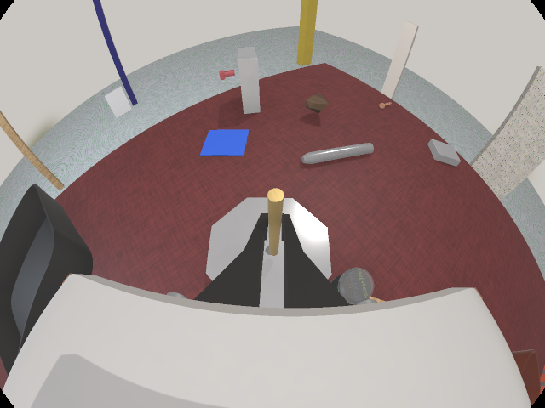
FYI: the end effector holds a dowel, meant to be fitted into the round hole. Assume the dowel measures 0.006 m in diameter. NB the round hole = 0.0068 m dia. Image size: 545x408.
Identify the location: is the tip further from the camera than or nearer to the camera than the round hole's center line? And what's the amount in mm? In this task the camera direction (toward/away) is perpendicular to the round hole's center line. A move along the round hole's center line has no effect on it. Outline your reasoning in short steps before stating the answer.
Tip at (273, 251), round hole at (270, 250)
Gap along the axis ≈ 9.8 mm
Pushed straight in, it lands at (273, 255)
Its miss has a component of 4.7 px nearer to the camera
Scale that way ≈ 1.31 px/mm
Offset = 4.7 / 1.31 = 3.6 mm
Answer: Nearer, 3.6 mm
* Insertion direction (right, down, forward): [0.00, 0.50, 0.87]
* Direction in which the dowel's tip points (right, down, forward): [0.00, 0.50, 0.87]
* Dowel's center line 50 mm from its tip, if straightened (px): (274, 220)
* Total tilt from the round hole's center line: 0°
